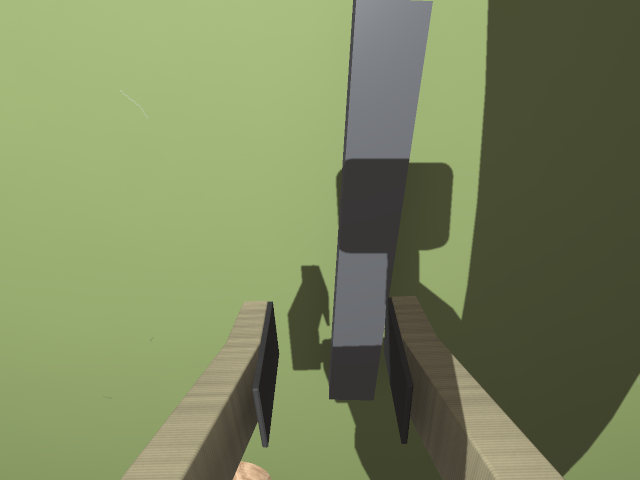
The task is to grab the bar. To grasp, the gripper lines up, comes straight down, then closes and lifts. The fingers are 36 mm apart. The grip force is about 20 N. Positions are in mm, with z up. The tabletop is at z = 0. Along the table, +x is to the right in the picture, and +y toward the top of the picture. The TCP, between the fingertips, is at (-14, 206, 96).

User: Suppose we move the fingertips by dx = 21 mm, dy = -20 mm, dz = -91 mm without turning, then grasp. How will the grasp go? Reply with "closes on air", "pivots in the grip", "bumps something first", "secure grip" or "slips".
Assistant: secure grip

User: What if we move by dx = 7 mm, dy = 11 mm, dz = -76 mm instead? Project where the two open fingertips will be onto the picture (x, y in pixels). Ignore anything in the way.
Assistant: (304, 203) and (379, 201)

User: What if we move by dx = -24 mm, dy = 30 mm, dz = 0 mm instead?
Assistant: (190, 250) and (312, 246)

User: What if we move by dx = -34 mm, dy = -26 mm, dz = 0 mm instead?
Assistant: (185, 382) and (284, 379)
